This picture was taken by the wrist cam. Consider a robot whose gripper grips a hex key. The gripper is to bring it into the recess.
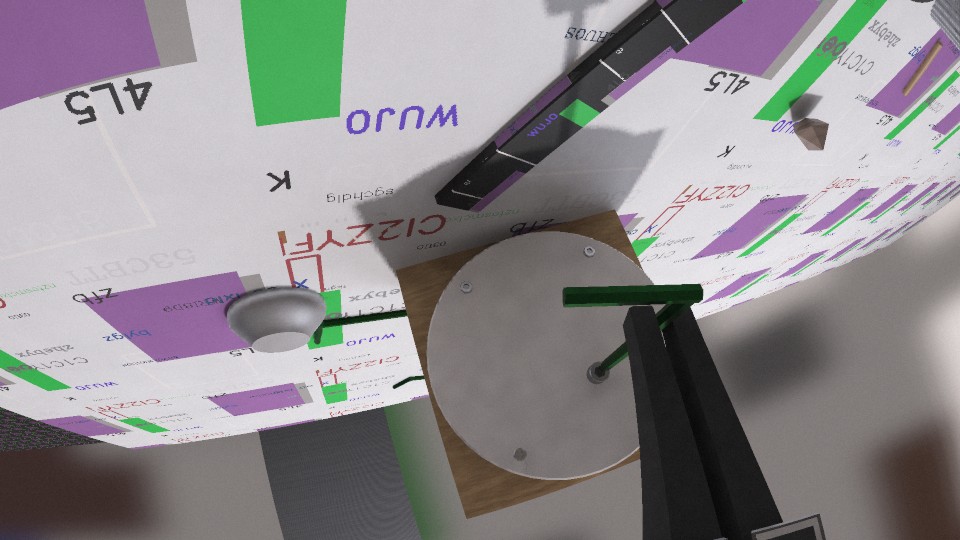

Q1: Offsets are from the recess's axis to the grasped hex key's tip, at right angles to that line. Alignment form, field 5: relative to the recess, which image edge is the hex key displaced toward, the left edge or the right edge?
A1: Right edge
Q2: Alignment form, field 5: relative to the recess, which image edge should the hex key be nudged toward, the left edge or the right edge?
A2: Left edge
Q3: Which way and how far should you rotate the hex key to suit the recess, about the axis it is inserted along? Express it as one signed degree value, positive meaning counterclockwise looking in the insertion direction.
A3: +16.4°
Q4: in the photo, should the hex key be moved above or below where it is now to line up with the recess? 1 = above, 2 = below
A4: 2
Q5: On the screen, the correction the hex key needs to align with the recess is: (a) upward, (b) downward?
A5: (b) downward
